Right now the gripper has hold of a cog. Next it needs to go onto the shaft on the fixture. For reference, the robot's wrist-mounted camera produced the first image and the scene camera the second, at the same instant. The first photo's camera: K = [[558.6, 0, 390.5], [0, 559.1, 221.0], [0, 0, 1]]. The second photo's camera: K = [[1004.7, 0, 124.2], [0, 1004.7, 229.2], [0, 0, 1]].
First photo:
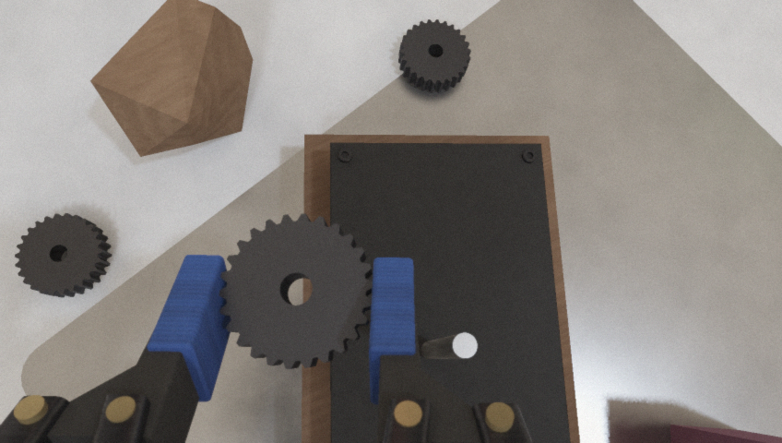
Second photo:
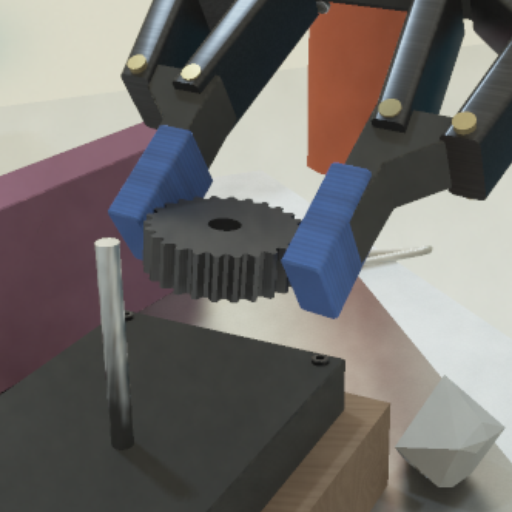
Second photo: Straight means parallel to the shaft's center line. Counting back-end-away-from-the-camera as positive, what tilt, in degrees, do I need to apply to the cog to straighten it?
2 degrees
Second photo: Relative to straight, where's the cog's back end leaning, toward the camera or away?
It's leaning toward the camera.
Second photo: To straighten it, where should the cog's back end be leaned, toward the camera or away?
It should be leaned away from the camera.
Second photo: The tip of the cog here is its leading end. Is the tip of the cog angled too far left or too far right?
Too far left
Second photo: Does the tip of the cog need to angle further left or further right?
Further right
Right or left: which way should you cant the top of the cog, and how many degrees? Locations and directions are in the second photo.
Left, 5 degrees
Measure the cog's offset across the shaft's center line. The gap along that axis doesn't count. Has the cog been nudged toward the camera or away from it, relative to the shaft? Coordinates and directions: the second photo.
Toward it
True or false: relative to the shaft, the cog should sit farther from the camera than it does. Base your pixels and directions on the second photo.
True
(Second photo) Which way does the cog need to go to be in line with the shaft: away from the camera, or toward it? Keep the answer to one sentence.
It needs to go away from the camera.
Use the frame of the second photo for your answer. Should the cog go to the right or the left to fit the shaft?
It should go to the left.
